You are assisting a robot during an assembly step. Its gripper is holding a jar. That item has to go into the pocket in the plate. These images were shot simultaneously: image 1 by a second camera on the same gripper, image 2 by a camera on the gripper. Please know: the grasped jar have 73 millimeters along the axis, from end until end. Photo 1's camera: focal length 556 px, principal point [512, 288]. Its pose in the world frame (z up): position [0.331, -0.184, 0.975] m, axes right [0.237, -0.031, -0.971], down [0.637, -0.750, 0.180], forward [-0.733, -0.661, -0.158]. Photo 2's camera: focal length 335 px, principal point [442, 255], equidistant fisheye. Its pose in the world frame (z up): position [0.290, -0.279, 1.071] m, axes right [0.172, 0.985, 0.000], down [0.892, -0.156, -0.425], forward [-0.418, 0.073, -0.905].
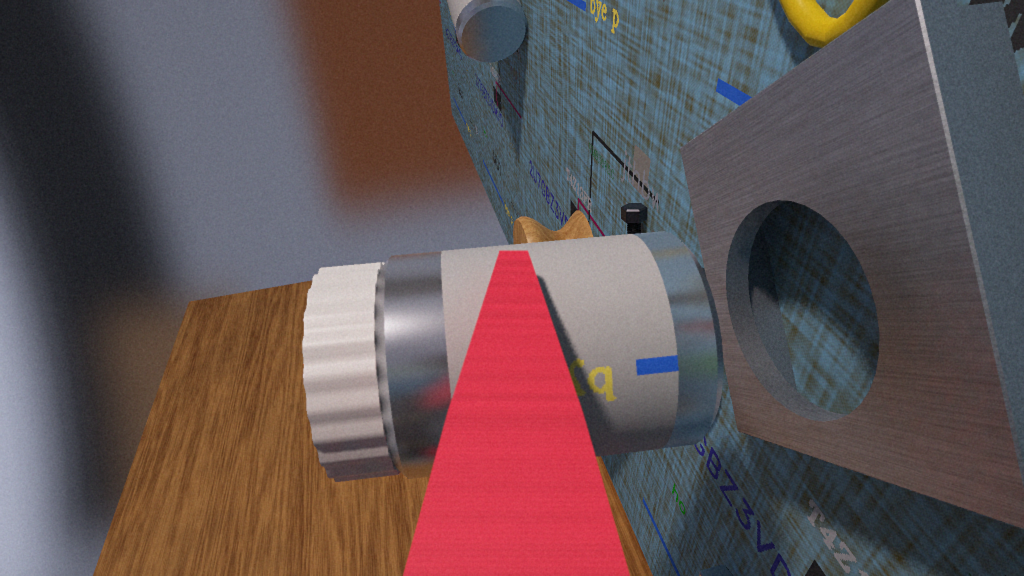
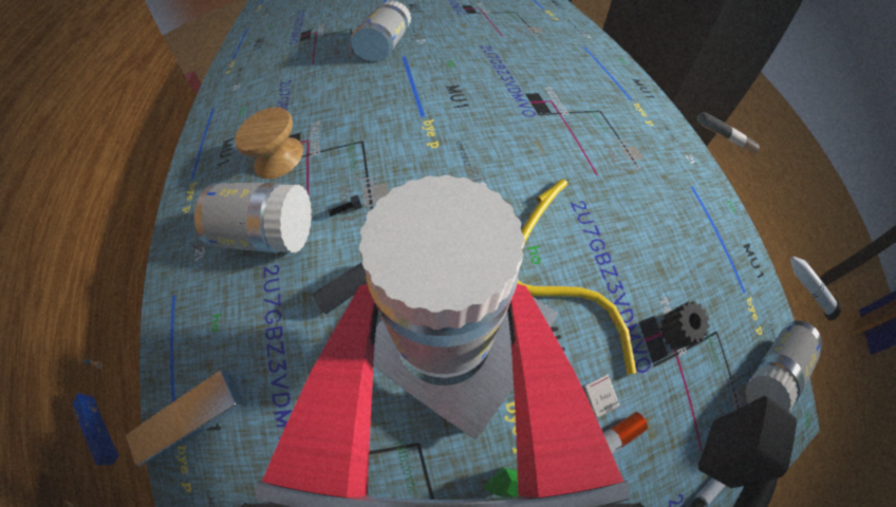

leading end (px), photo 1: [678, 335]
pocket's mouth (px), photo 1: [788, 310]
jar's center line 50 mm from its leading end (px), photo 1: [447, 360]
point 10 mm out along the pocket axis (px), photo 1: [747, 318]
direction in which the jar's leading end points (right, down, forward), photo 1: [0.99, -0.09, 0.08]
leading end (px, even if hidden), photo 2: [443, 329]
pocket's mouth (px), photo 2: [443, 339]
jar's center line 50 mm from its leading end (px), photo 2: [442, 276]
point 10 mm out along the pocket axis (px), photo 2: [443, 335]
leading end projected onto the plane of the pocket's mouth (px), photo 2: [443, 339]
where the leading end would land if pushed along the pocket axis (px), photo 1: [788, 312]
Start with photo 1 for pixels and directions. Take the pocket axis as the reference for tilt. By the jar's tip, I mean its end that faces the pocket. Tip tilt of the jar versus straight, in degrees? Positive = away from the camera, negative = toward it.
-4°
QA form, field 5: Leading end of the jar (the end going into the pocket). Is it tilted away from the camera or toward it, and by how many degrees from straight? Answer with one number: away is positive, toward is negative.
-4°
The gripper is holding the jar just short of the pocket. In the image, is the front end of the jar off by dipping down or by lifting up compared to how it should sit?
down
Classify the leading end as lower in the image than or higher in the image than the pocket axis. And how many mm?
0 mm
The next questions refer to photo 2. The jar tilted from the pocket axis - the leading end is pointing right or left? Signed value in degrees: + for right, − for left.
0
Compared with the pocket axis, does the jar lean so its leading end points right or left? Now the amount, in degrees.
0°
